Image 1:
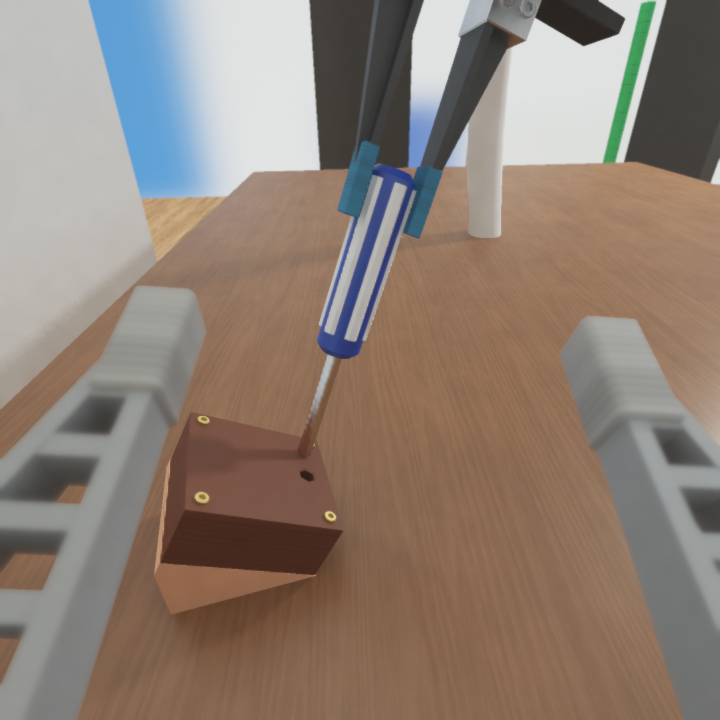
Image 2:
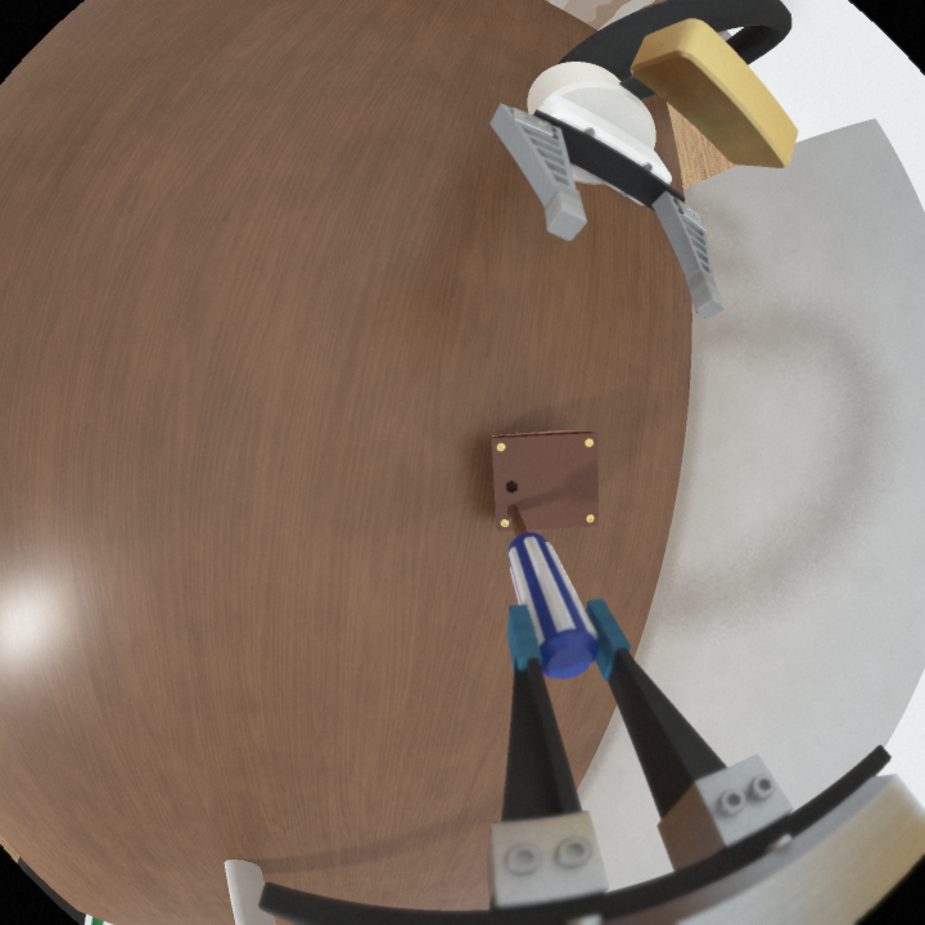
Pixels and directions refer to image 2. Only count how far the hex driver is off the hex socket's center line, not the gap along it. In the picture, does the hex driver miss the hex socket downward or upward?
It misses downward in the picture.
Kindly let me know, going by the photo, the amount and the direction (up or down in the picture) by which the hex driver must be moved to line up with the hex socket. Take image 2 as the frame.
Up, 14 mm
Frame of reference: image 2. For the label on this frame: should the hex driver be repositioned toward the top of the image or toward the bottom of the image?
Top
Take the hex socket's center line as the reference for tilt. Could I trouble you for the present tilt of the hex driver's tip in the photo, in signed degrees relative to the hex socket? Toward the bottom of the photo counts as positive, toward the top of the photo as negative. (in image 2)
-6.6°
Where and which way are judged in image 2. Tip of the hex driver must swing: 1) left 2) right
2
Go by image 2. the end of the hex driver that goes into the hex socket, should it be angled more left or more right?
right
